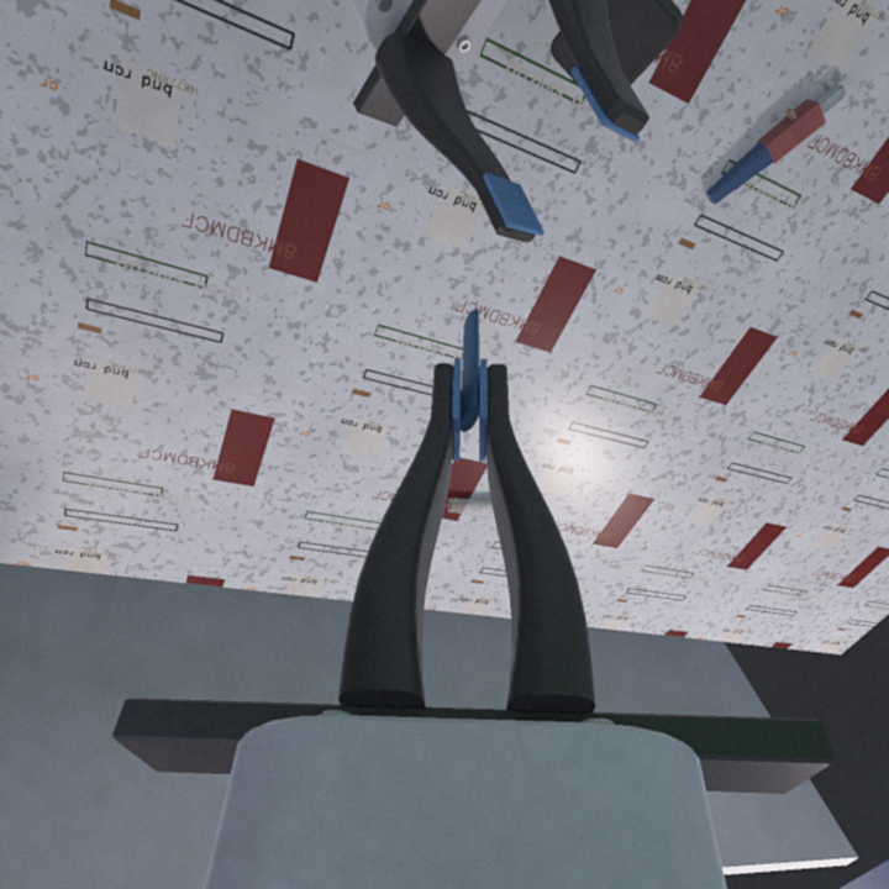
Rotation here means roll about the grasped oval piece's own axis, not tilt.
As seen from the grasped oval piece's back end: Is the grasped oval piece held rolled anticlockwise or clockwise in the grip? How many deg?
24° clockwise
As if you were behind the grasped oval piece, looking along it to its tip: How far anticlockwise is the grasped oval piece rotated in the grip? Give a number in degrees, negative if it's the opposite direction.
-24
